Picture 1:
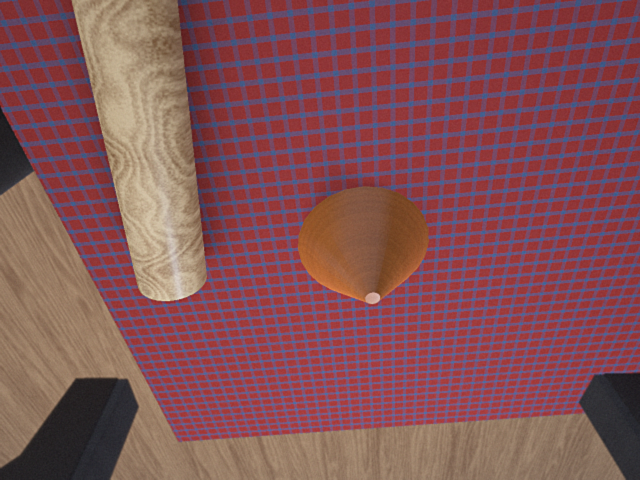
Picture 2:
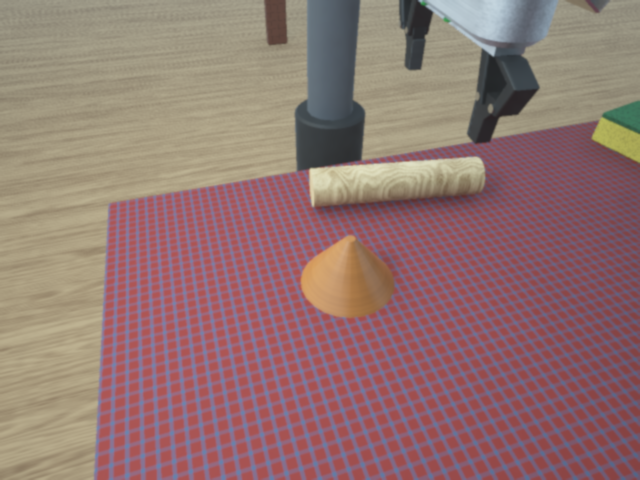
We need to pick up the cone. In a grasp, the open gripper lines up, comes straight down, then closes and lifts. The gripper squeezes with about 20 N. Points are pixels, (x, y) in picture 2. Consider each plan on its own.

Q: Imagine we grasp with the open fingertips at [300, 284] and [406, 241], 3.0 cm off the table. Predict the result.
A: It slips out of the fingers as they lift.

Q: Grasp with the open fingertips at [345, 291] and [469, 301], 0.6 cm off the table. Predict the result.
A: A finger hits the cone on the way in.
